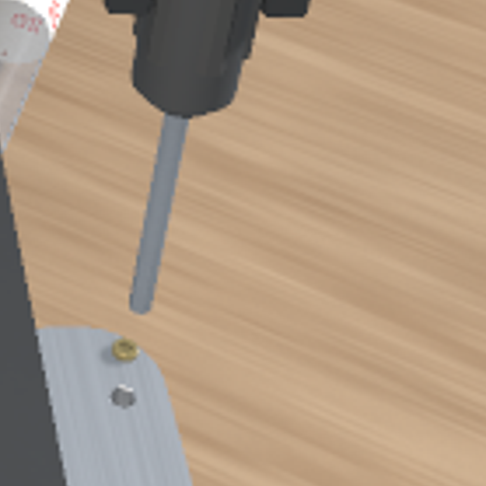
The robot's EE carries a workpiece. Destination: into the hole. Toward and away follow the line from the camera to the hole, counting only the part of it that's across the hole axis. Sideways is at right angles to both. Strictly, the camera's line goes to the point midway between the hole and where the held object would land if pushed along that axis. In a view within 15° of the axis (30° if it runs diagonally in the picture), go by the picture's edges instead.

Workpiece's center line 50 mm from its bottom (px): (191, 43)
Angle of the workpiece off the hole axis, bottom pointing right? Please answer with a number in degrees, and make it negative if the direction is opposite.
3
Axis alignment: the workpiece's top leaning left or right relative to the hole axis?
Left
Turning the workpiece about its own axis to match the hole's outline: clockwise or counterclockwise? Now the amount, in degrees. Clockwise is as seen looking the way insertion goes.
Unclear from this view: probably between 15 degrees clockwise and 34 degrees counterclockwise. A closer look or another angle would help.
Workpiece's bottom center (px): (139, 307)
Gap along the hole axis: 22.0 mm
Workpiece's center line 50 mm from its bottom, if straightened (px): (205, 60)
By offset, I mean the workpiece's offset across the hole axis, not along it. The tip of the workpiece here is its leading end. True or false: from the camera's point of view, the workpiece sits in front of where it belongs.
True
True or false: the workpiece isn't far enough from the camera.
True
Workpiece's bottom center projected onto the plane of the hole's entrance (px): (114, 399)
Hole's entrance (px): (122, 396)
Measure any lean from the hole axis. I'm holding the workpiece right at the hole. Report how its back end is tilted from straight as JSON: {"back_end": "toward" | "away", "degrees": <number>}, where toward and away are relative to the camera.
{"back_end": "away", "degrees": 4}
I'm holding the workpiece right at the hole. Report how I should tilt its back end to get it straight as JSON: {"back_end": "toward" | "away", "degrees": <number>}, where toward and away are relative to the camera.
{"back_end": "toward", "degrees": 4}
